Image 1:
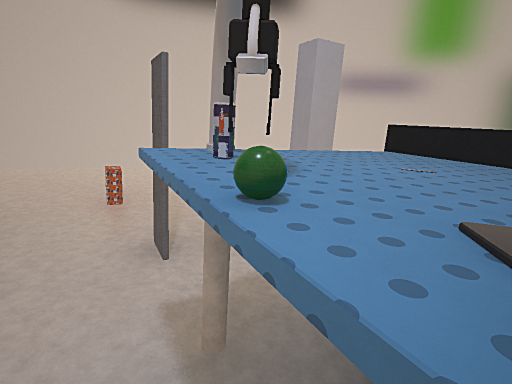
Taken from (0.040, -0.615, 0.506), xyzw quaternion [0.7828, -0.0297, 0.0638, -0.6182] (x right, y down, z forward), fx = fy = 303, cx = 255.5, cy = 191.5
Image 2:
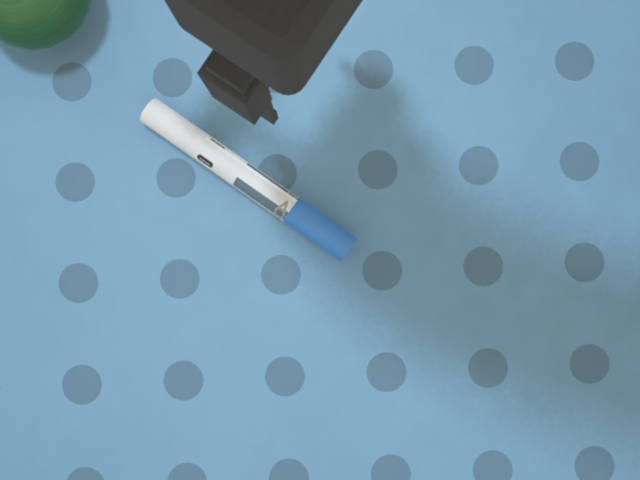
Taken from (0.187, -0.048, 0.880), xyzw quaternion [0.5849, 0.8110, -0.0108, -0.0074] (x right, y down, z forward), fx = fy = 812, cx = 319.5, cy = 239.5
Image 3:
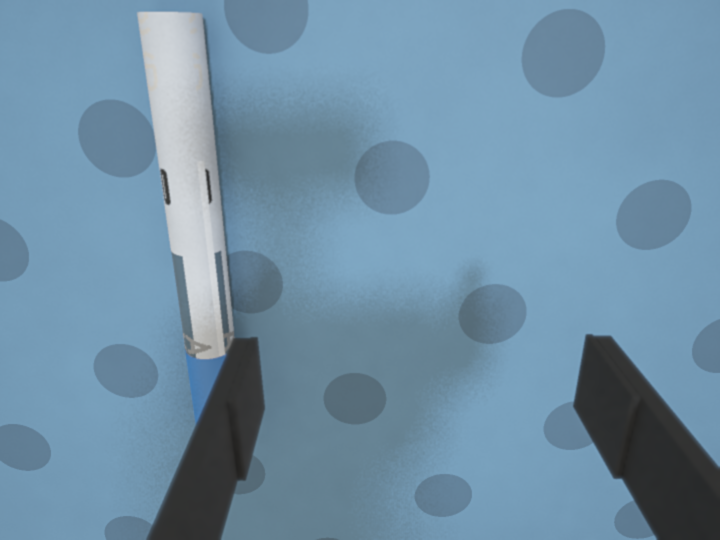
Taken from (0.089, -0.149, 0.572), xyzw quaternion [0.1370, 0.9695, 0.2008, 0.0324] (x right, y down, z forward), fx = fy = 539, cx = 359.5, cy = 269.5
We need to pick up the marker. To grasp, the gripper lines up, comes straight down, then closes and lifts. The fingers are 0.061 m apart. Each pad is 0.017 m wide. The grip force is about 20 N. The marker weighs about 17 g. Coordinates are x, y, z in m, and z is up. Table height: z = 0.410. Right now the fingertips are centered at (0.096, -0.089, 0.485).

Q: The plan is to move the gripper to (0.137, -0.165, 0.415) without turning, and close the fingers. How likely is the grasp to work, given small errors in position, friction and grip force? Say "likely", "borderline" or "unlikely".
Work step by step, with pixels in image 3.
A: Open fingertips: (61, 29) and (288, 25)
Their height above the table: 0.005 m
Way in: clear.
The fingers overlap it by 0.011 m from their tips.
Width at the pads: 0.015 m
Once gripped, the pads press on it head-on.
Weight: about 17 g
Center of mass: (200, 263), 0.066 m horizontally from the middle of where it's gripped
The pads can hold that.
Answer: likely

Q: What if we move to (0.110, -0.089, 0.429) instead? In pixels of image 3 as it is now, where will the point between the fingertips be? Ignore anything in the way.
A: (354, 273)

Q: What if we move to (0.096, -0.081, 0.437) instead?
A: (410, 299)
